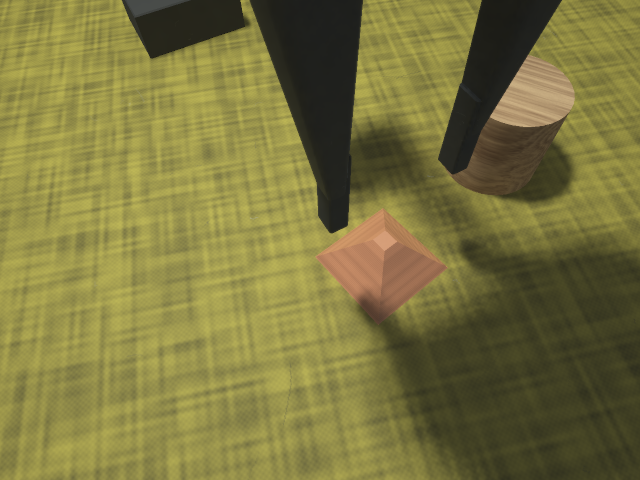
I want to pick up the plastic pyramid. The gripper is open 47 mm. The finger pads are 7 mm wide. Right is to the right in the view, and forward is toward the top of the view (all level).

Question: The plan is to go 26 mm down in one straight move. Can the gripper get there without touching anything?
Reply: Yes
